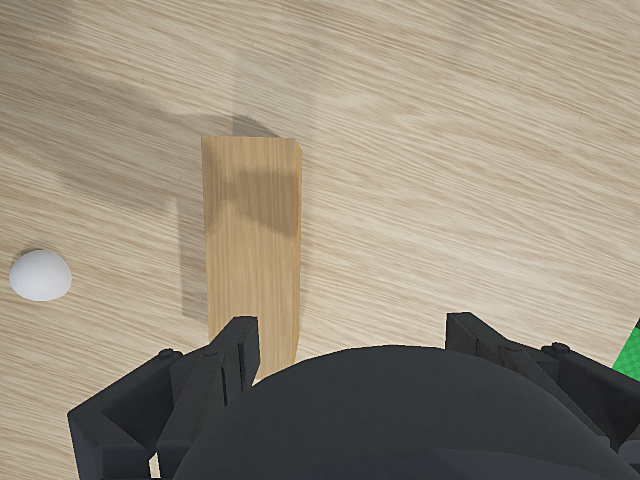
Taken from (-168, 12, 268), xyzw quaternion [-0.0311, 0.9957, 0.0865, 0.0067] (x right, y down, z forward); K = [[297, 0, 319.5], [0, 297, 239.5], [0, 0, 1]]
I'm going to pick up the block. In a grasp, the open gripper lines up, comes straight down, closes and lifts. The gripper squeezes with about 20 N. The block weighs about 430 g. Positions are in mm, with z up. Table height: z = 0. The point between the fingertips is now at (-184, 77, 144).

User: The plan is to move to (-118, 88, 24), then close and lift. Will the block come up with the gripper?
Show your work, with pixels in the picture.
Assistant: Open fingertips: (213, 275) and (310, 273)
Their height above the table: 24 mm
Way in: clear.
The fingers overlap it by 41 mm from their tips.
Width at the pads: 62 mm
Once gripped, the pads press on it head-on.
Weight: about 430 g
Center of mass: (259, 256), 18 mm horizontally from the middle of where it's gripped
The pads can hold that.
Answer: Yes
